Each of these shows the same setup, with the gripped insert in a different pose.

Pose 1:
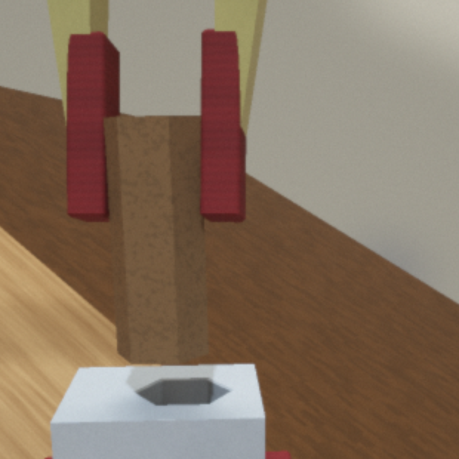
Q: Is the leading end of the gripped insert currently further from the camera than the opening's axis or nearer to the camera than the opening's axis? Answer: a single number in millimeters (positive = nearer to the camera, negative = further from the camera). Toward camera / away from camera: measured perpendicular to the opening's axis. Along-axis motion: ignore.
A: 1
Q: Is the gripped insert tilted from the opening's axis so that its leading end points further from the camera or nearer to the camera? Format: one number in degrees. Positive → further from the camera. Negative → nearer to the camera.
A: -1
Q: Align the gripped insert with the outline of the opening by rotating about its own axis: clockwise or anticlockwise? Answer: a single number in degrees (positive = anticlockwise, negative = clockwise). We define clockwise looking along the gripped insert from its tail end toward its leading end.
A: 8
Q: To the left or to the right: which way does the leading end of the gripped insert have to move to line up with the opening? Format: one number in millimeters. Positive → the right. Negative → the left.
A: 3

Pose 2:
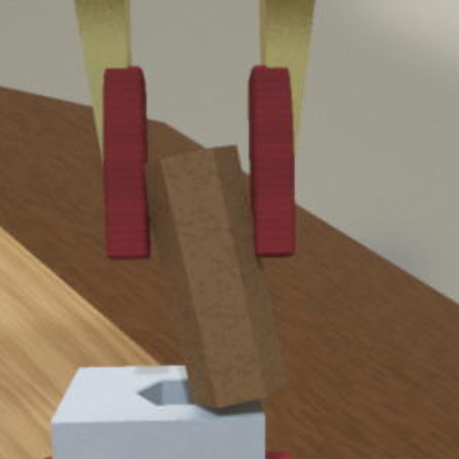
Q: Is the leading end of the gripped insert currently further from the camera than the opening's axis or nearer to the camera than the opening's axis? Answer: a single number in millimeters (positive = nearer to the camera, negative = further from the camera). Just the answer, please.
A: 9
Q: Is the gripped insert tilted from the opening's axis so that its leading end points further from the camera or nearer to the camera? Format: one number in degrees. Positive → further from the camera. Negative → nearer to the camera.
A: -5
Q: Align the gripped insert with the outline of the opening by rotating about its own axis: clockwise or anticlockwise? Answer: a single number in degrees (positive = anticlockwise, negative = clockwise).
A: -1
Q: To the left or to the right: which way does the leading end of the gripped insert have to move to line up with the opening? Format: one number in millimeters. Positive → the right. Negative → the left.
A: -10

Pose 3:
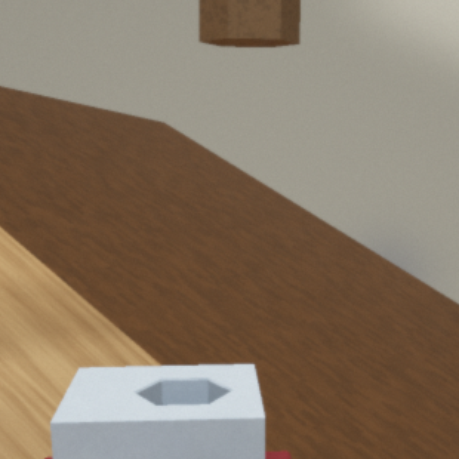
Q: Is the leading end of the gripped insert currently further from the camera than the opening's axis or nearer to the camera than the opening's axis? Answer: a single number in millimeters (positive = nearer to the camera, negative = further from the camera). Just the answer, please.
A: 0
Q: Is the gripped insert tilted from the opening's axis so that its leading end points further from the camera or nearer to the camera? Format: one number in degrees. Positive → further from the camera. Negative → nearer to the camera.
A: 0
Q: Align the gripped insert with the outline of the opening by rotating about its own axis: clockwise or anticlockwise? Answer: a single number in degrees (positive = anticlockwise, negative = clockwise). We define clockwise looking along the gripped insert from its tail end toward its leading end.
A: -3
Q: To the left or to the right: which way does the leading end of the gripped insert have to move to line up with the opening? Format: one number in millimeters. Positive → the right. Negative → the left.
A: -12

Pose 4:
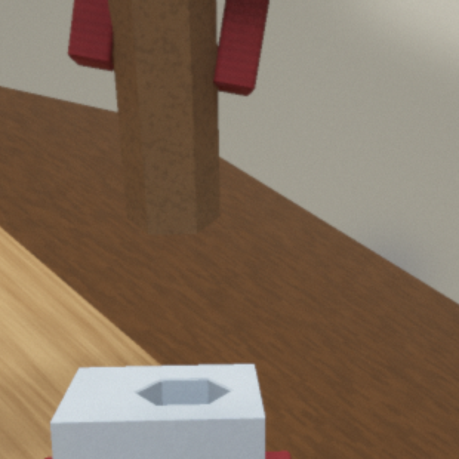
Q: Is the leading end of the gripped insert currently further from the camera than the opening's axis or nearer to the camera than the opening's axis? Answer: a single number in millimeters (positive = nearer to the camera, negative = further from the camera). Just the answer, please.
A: -4
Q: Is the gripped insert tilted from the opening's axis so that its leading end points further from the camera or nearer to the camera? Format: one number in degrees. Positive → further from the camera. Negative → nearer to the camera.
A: 18
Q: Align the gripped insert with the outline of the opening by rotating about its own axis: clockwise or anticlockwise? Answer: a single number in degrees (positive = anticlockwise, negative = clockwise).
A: 0
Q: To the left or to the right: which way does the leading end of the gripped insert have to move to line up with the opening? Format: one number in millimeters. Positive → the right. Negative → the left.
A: 1

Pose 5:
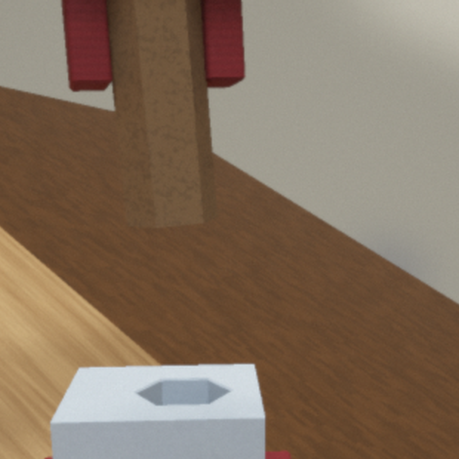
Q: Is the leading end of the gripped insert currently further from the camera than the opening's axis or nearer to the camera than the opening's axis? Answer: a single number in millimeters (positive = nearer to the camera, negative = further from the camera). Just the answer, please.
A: -6
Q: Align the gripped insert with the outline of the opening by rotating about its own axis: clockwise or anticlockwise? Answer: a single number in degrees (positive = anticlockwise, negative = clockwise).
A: -12
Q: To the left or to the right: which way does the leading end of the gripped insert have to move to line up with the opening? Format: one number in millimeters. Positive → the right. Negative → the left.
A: 1

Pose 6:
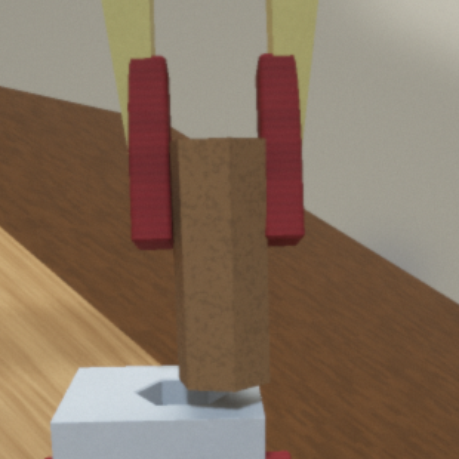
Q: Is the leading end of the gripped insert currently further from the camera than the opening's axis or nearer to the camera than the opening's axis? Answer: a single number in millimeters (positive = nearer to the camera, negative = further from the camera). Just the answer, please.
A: 6
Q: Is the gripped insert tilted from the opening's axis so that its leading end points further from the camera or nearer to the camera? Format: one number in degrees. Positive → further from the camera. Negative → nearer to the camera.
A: -4
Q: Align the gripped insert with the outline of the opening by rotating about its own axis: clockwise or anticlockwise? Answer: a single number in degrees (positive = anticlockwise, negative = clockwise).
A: 17
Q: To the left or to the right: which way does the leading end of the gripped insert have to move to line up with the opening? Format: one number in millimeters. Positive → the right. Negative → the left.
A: -7
